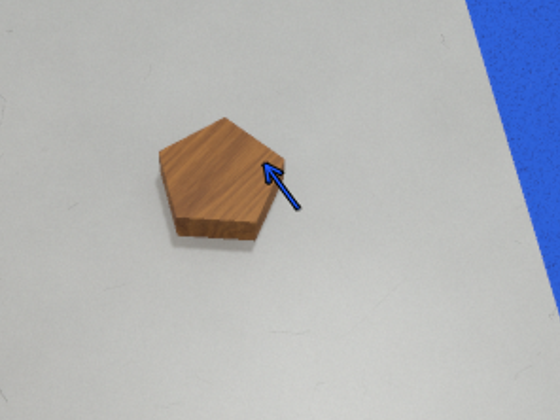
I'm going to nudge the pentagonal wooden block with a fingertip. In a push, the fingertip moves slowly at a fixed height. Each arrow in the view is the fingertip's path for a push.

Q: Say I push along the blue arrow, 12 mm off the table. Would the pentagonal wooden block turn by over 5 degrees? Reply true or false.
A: true
